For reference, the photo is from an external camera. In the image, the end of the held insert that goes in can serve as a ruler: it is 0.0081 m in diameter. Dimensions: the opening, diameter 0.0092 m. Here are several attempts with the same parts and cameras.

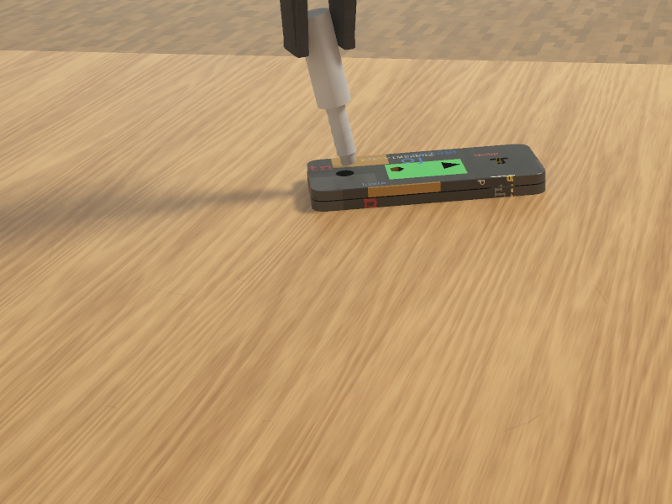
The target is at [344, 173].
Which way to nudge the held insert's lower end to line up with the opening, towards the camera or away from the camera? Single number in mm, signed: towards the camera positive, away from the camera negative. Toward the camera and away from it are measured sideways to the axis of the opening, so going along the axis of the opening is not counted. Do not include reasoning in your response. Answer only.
7.4
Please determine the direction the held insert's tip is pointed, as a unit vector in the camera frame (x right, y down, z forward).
[0.23, 0.89, 0.38]
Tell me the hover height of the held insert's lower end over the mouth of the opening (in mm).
3.1 mm

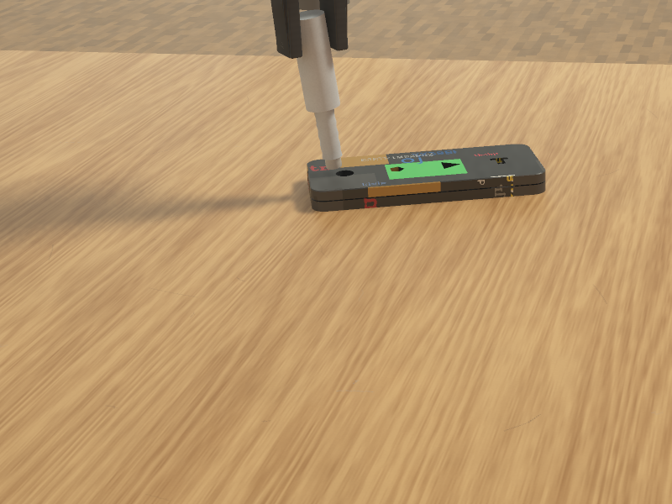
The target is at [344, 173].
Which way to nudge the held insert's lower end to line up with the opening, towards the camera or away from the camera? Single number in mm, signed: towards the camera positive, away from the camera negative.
0.2
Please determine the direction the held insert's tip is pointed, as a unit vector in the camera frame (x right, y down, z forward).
[0.17, 0.89, 0.42]
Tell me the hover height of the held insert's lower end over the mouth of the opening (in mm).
3.8 mm

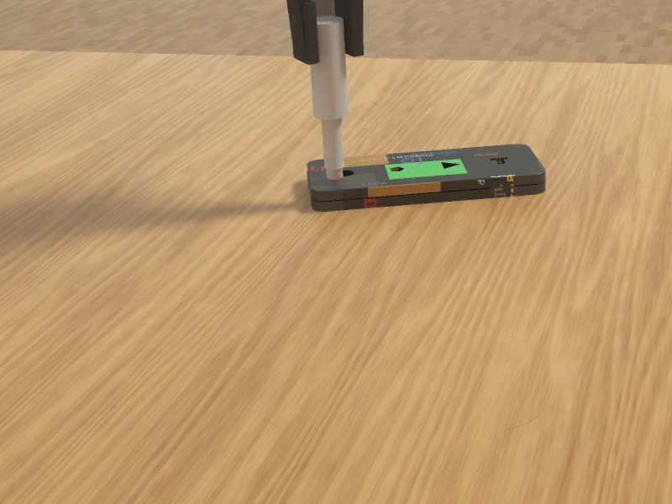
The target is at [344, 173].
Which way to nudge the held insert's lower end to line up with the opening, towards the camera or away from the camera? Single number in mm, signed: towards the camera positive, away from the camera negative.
-11.1
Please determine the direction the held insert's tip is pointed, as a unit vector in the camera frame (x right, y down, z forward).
[0.06, 0.92, 0.39]
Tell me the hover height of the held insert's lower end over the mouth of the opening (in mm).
2.2 mm

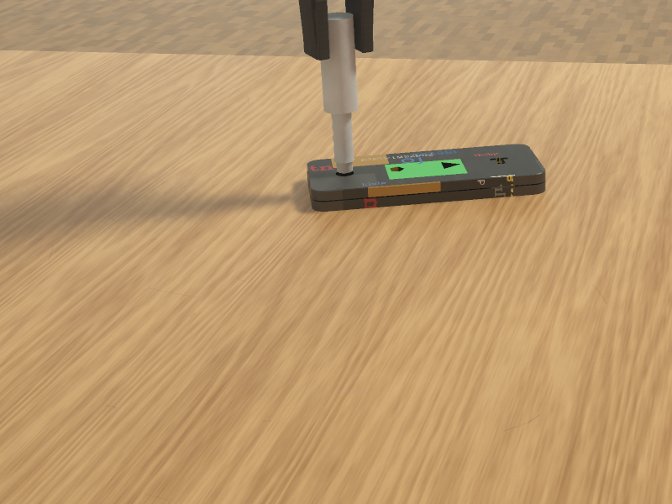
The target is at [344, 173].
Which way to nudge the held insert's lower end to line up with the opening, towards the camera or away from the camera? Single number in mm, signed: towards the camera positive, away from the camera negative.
-0.2
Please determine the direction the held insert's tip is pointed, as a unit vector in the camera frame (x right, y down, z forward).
[0.06, 0.92, 0.39]
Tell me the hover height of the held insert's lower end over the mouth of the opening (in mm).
1.4 mm

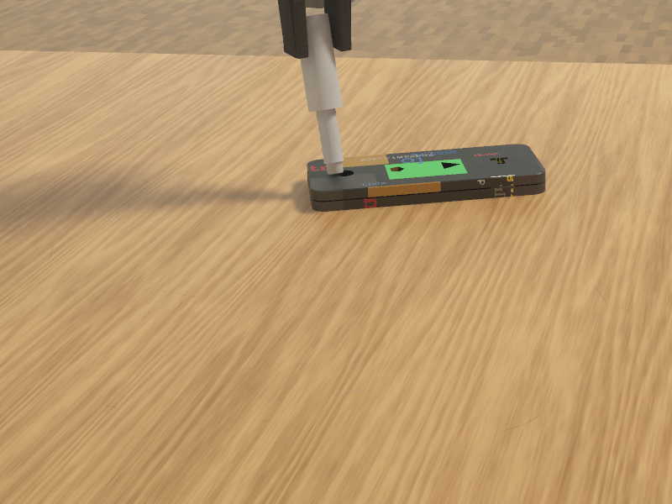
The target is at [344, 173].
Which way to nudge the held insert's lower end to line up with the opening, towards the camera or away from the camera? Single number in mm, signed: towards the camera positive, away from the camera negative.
-2.3
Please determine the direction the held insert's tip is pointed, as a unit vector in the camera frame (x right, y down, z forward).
[0.15, 0.98, 0.14]
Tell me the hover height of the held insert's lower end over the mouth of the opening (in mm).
1.2 mm

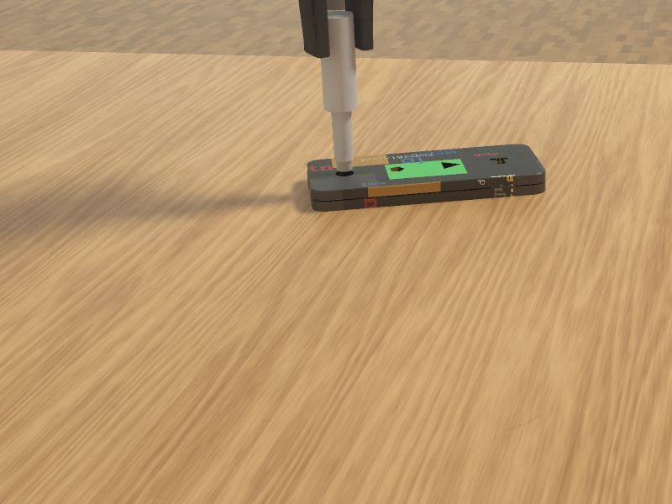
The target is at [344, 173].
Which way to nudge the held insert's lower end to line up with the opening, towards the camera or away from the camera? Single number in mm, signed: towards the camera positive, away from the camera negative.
0.0
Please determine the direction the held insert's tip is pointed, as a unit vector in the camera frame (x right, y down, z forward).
[0.06, 0.92, 0.39]
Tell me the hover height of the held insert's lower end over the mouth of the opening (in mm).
2.1 mm

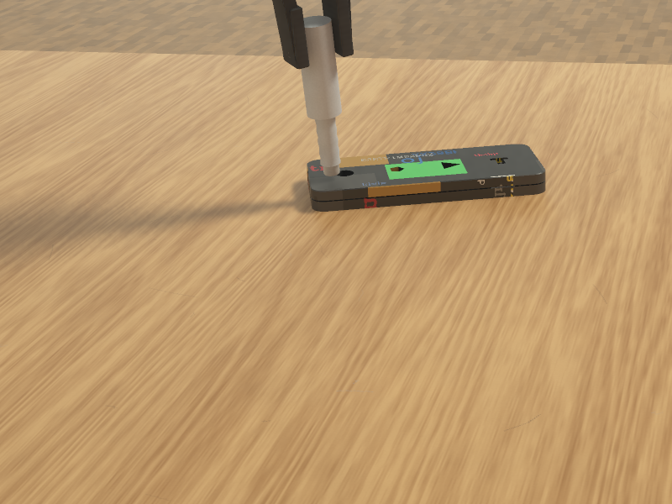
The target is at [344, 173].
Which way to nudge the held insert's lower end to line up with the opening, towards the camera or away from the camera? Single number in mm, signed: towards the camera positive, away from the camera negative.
-6.8
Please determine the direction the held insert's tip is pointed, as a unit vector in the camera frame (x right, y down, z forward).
[0.11, 0.87, 0.47]
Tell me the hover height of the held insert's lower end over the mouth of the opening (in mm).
3.0 mm

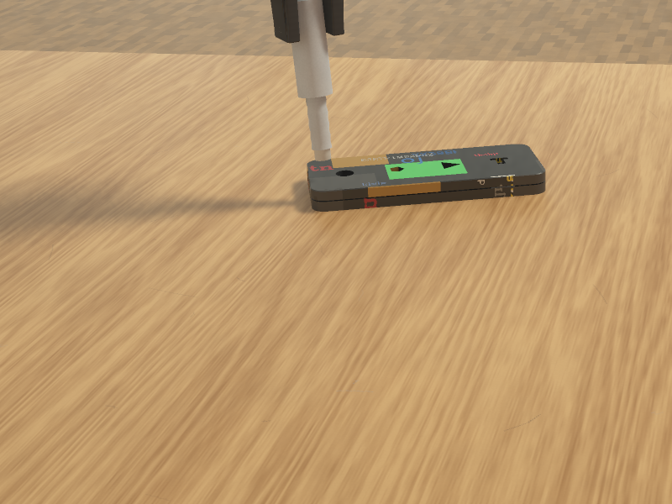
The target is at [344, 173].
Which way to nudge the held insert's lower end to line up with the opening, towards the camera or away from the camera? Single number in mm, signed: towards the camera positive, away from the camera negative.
-8.0
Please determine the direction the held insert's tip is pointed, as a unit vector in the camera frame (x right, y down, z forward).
[0.11, 0.95, 0.27]
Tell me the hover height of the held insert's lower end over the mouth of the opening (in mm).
10.8 mm
